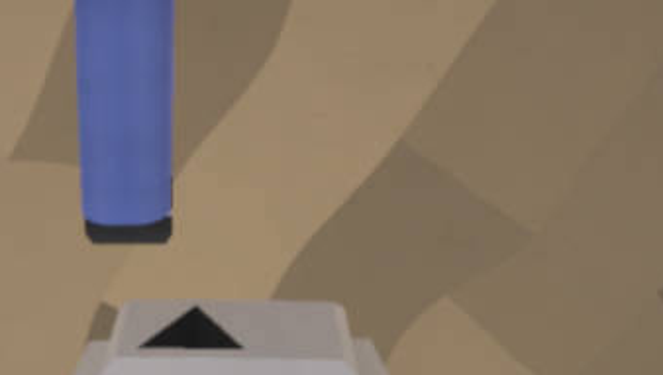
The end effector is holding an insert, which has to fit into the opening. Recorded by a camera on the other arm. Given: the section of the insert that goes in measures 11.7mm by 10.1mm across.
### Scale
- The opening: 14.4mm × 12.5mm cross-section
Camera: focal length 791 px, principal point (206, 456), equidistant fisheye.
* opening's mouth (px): (192, 333)
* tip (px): (130, 235)
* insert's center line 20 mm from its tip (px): (128, 95)
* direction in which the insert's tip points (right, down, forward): [-0.03, 0.78, 0.63]
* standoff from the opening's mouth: 13 mm
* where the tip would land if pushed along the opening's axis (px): (136, 318)
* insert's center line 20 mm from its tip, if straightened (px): (121, 95)
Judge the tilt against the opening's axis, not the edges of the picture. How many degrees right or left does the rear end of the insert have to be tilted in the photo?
2° left.
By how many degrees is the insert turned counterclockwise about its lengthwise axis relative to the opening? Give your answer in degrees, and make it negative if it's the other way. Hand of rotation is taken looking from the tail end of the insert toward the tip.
4
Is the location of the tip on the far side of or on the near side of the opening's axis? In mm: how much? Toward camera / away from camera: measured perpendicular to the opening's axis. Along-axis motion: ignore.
far side, 5 mm
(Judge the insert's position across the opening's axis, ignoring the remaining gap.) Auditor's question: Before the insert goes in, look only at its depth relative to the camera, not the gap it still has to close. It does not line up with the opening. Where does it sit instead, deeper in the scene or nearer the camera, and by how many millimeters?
Deeper in the scene, 5 mm
